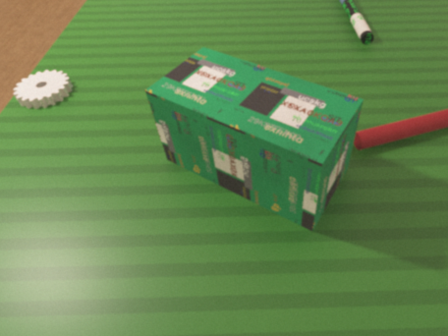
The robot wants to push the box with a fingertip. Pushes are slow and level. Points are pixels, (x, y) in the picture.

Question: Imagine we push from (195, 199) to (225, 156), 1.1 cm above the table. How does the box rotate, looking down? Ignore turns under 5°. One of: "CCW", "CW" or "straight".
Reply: CW

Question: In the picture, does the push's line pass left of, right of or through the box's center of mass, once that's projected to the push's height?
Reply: Left of it

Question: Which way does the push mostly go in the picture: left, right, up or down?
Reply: up
